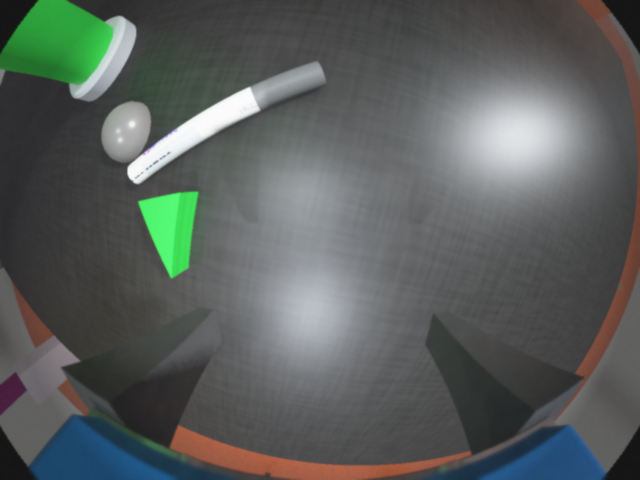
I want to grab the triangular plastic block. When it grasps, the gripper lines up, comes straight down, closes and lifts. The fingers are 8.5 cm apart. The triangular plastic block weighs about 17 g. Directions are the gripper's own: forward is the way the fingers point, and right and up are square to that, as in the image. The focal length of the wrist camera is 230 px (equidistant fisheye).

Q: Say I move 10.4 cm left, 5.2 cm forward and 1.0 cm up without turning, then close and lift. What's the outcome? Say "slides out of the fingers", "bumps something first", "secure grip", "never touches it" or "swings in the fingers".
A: secure grip

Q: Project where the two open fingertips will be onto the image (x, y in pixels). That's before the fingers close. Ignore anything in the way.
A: (130, 255) and (223, 261)

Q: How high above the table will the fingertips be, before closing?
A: 1.0 cm

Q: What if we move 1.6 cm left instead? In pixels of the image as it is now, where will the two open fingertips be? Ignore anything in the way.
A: (187, 320) and (392, 331)

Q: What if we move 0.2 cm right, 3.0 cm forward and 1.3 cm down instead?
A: (247, 315) and (406, 317)

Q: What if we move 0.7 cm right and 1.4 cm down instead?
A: (239, 353) and (435, 352)

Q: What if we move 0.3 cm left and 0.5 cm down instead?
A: (215, 334) and (420, 339)

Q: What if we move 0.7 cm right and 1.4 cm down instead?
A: (239, 354) and (435, 353)

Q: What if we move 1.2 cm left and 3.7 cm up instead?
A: (179, 235) and (416, 238)

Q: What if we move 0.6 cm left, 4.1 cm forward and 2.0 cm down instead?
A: (242, 315) and (385, 319)

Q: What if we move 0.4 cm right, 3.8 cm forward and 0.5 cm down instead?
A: (254, 297) and (407, 298)
